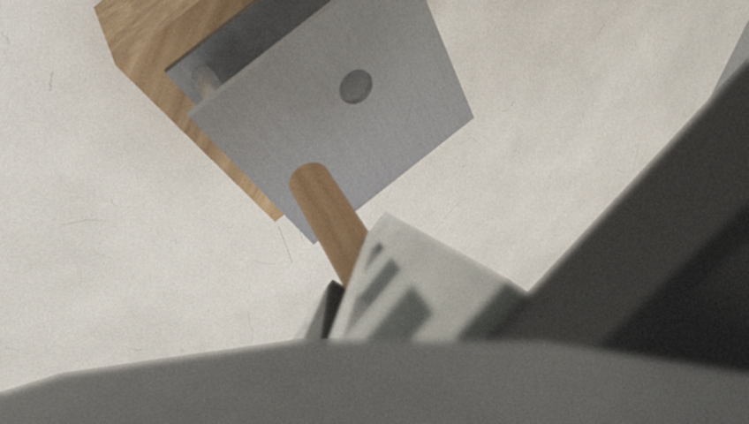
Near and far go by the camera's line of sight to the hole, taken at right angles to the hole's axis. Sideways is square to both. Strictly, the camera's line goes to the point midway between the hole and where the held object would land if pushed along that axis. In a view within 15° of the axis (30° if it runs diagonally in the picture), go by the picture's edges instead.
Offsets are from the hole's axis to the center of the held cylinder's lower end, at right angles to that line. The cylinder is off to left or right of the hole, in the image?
Left
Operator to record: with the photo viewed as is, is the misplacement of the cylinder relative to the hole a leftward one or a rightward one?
Leftward
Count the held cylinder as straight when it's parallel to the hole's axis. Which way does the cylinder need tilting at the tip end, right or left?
Left
